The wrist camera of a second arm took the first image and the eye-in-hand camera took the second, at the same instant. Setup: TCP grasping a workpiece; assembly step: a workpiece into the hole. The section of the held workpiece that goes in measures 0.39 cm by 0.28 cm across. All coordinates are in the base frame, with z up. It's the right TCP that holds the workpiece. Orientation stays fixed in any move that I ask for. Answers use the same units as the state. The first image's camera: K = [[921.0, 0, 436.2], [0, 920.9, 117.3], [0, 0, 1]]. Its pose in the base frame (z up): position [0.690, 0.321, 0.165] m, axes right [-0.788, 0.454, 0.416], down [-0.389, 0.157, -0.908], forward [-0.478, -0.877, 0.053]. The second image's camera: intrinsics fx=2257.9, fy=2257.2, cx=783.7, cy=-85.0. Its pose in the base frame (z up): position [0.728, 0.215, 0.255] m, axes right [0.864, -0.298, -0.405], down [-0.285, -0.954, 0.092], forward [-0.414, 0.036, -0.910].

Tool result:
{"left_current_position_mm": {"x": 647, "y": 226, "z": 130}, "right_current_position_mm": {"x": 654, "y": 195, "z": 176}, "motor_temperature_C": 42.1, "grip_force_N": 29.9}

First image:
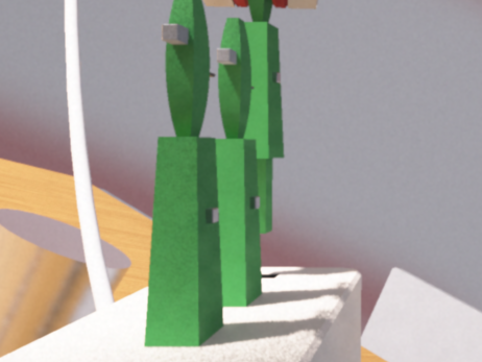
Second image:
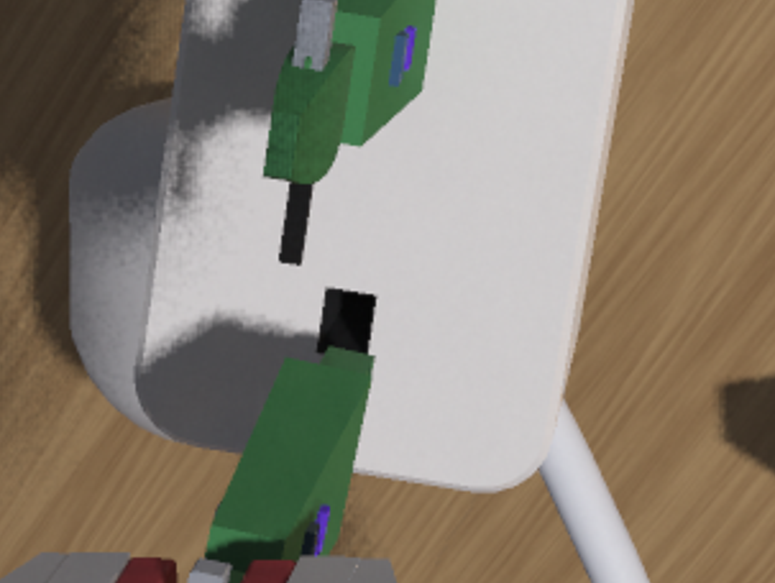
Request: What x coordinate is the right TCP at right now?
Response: 654 mm
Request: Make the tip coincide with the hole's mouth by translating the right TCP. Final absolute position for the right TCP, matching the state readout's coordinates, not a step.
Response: {"x": 651, "y": 198, "z": 171}
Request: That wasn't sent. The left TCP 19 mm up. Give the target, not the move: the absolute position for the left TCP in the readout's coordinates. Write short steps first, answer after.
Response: Now at {"x": 647, "y": 226, "z": 130}
Move by {"x": 0, "y": 0, "z": 19}
x: 647 + 0 = 647
y: 226 + 0 = 226
z: 130 + 19 = 149
Final answer: {"x": 647, "y": 226, "z": 149}
